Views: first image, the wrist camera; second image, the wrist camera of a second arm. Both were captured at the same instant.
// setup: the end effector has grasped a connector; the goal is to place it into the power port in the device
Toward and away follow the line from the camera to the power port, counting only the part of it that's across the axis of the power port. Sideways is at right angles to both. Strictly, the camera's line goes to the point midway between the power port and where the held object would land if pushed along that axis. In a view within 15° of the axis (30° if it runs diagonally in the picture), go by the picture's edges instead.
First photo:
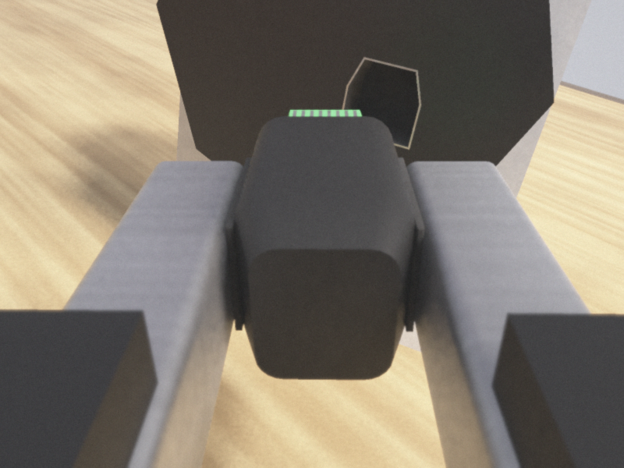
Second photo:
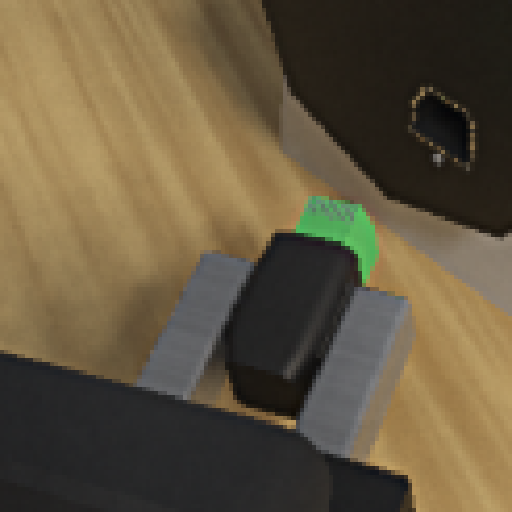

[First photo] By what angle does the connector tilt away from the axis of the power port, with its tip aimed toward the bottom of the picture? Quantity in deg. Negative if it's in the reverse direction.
-6
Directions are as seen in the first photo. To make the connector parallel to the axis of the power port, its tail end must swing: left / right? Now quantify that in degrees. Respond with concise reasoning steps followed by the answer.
Tip at [324, 155]
30 mm back along its center line: [324, 284]
If it were straight, that would be at [209, 245]
The difference has a component of 105.4 px right
At about 10.25 px/mm, that's 105.4 / 10.25 = 10.3 mm
Its tail end leans asin(10.3 / 30) = 20° that way, so its tip points left
So: 20 degrees left
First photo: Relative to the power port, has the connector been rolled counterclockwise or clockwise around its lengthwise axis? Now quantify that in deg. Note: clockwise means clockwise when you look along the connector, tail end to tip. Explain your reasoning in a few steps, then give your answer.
Across its tip, its midline runs from [277, 155] to [371, 155]
Matched to the power port, that would run from [277, 147] to [370, 162]
So it's rolled about 10° counterclockwise
So: 10 degrees counterclockwise
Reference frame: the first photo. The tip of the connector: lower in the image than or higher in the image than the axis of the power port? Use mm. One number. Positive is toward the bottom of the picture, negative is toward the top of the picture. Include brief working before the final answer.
Tip at [324, 155], power port at [381, 102]
Gap along the axis ≈ 28.3 mm
Pushed straight in, it lands at [379, 112]
Its miss has a component of 9.6 px toward the bottom of the picture
Scale that way ≈ 5.64 px/mm
Offset = 9.6 / 5.64 = 1.7 mm
So: 1.7
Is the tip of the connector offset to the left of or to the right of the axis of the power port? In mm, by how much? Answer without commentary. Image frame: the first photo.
0.3 mm left
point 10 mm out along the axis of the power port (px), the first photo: [365, 114]
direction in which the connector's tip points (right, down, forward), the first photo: [0.02, -0.51, 0.86]
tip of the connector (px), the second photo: [340, 222]
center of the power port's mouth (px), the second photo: [443, 125]
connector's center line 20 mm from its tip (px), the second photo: [298, 315]
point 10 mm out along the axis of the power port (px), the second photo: [408, 156]
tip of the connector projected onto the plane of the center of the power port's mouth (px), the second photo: [442, 131]
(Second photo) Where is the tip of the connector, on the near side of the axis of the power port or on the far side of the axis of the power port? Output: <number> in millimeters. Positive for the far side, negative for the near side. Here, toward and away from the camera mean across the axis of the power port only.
1.6
